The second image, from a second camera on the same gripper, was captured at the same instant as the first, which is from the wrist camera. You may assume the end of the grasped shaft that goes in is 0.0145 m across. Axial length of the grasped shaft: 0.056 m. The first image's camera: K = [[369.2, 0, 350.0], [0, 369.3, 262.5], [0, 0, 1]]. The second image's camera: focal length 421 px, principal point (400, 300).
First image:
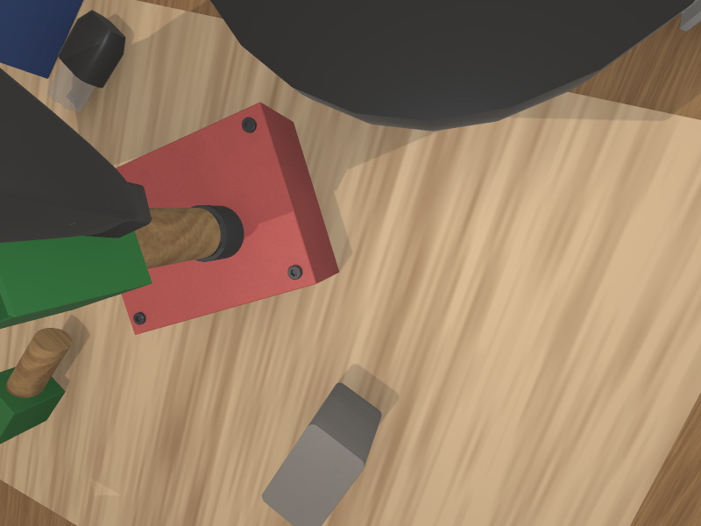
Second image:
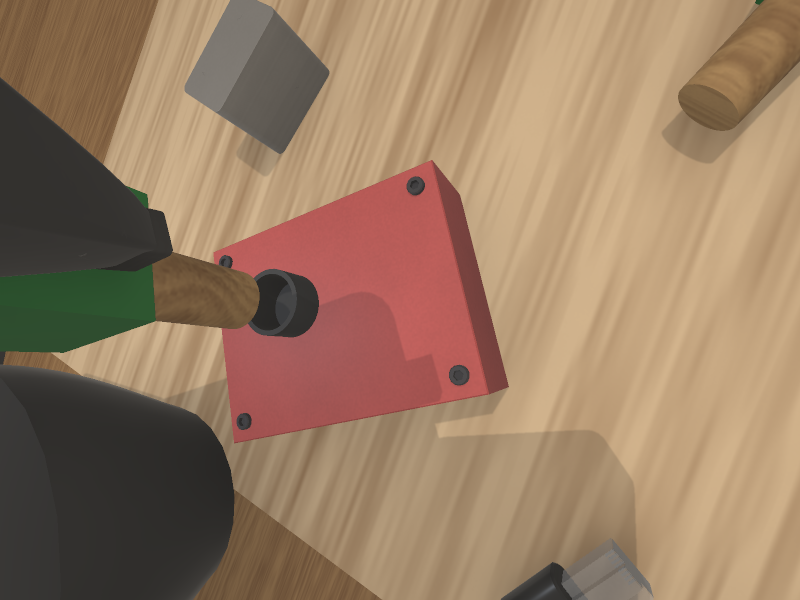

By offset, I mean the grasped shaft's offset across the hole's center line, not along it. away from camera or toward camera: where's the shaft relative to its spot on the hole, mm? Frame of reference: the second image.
away from camera, 4.2 mm
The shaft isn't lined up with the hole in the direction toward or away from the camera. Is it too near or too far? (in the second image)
Too far
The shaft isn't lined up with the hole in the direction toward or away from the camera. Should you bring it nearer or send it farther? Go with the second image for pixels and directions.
Nearer
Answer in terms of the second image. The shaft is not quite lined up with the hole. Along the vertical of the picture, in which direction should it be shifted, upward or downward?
Upward
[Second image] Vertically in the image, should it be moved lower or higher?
Higher
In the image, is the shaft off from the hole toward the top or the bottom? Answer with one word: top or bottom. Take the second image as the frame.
bottom
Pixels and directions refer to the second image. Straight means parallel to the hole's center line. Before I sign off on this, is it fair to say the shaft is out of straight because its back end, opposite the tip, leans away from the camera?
No
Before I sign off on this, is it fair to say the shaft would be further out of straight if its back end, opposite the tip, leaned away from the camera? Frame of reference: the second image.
No
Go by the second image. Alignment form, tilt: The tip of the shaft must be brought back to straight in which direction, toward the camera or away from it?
The tip must be brought back 2° toward the camera.
